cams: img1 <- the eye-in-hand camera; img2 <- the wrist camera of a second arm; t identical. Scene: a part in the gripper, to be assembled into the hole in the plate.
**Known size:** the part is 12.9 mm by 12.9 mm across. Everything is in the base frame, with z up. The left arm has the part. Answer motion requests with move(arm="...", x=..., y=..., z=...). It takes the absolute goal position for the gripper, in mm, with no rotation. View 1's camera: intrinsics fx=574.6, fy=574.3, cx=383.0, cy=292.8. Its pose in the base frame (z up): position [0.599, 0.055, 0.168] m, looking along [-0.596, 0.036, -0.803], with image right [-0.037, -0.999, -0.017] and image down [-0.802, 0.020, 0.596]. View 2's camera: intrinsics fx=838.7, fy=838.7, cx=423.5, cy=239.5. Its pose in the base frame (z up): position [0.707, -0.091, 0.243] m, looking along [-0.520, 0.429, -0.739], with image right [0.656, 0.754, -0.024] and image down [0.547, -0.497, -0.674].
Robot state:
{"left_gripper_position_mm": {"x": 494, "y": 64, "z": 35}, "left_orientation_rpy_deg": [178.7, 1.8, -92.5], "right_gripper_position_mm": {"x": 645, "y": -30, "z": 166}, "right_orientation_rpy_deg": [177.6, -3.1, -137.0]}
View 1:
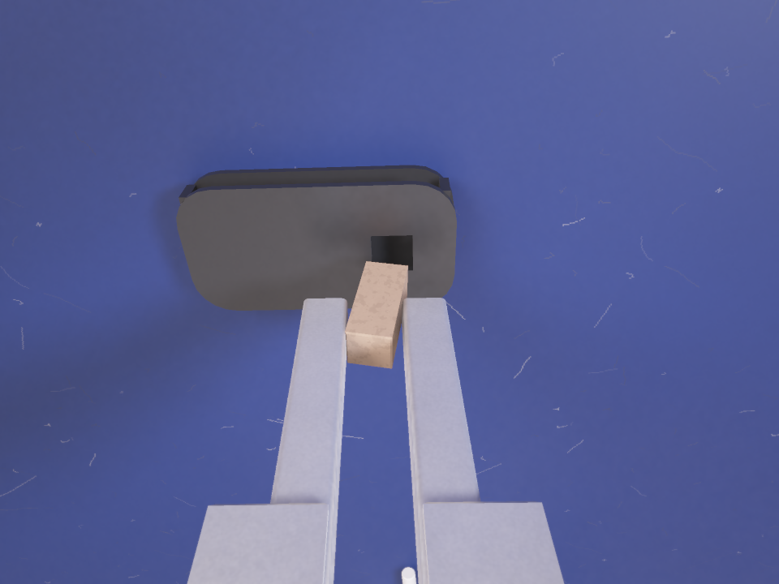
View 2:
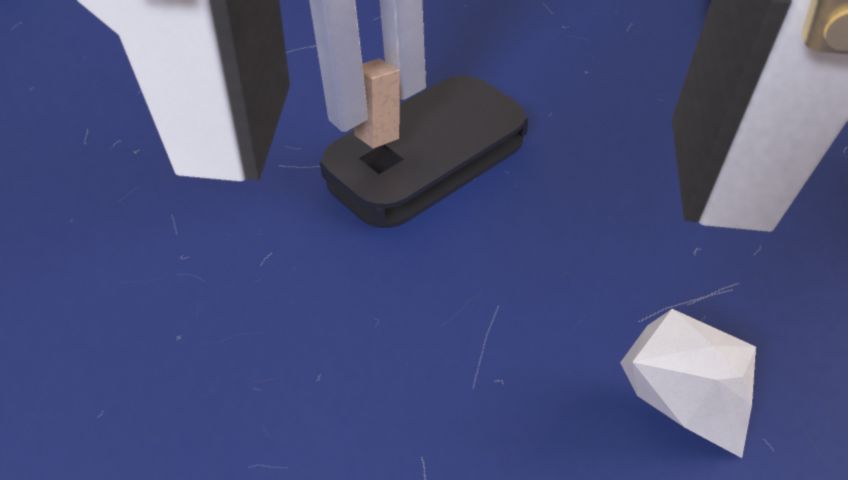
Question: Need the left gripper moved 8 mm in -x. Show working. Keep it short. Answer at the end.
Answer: Now at {"x": 494, "y": 64, "z": 35}
Move by {"x": -8, "y": 0, "z": 0}
x: 494 - 8 = 486
y: 64 + 0 = 64
z: 35 + 0 = 35
Answer: move(arm="left", x=486, y=64, z=35)
